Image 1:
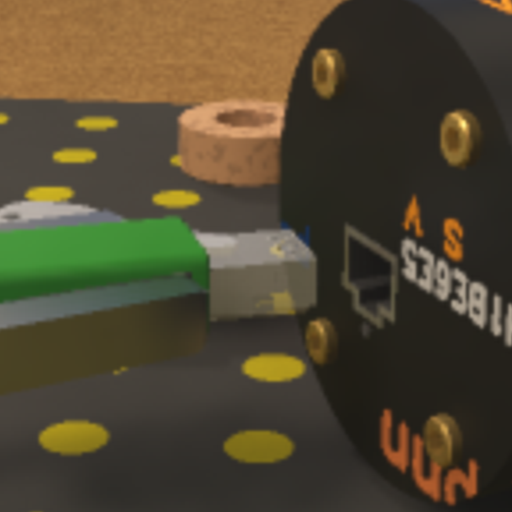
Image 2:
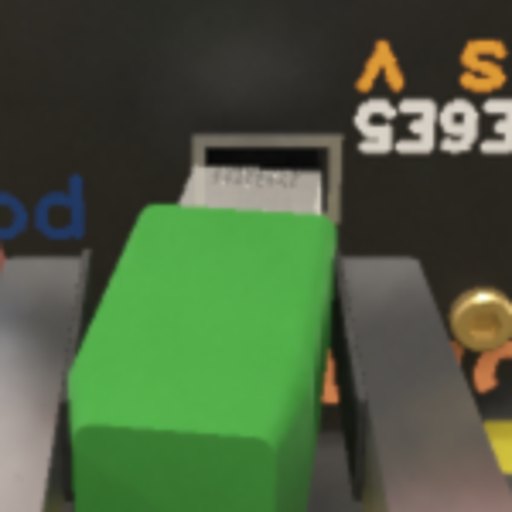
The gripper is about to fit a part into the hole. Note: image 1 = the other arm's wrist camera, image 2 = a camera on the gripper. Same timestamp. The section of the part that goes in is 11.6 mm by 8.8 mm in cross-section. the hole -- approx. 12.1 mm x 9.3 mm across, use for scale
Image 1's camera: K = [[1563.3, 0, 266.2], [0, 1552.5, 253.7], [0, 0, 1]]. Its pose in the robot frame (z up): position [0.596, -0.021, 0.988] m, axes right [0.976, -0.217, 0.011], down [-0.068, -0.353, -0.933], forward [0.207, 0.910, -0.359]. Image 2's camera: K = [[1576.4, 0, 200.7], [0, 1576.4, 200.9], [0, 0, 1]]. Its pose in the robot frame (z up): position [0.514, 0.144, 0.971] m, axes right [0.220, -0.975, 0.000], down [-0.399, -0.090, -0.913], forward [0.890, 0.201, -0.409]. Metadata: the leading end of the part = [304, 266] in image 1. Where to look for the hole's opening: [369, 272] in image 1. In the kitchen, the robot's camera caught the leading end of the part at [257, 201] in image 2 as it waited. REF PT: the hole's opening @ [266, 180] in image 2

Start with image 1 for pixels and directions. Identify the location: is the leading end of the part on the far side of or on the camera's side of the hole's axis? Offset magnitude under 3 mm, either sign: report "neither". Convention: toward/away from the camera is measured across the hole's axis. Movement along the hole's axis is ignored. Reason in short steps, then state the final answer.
Image 1: tip at [304, 266], hole at [369, 272]
Image 2: tip at [257, 201], hole at [266, 180]
Let g be the gap along the axis, d the offset away from image 1's camera, and s the offset downward in image 1
s ≈ -2.2 mm
In image 1 it looks 8.5 mm out along the axis: 0.89 g + 0.46 d = 8.5
In image 2 it looks -1.1 mm across the axis (right is positive): -0.95 d + 0.31 s = -1.1
Solving: g = 9.3 mm, d = 0.4 mm
=> neither
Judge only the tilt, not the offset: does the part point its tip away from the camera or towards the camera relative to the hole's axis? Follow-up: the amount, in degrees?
towards, 7°
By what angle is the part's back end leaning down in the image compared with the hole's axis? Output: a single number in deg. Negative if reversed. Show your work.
Tip at [304, 266]
30 mm back along its center line: [82, 287]
If it were straight, that would be at [91, 301]
The difference has a component of 15.9 px up in the image
At about 7.81 px/mm, that's 15.9 / 7.81 = 2.0 mm
Its back end leans asin(2.0 / 30) = 4° that way, so its tip points down in the image
=> -4
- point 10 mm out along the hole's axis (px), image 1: [303, 283]
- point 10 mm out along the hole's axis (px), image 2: [271, 223]
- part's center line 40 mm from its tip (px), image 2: [191, 432]
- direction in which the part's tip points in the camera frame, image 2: [0.15, -0.40, 0.91]
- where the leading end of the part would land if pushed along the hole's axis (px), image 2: [254, 162]
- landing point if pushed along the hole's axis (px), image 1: [365, 256]
